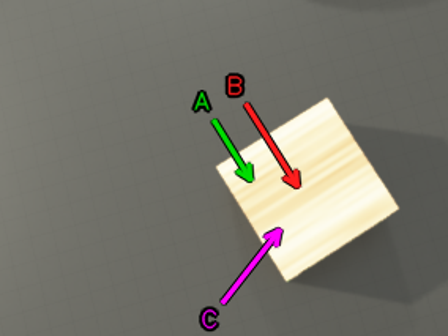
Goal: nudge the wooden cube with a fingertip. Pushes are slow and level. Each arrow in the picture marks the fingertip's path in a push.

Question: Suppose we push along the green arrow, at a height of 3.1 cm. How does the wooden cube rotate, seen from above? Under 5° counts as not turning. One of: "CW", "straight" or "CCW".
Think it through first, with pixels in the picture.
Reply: The push goes from (214, 121) to (250, 179).
In the picture, it goes mostly down.
The center of mass is at (306, 193).
The push's line passes left of the center of mass.
Pushing down, left of the center of mass, turns it counterclockwise.
Answer: CCW
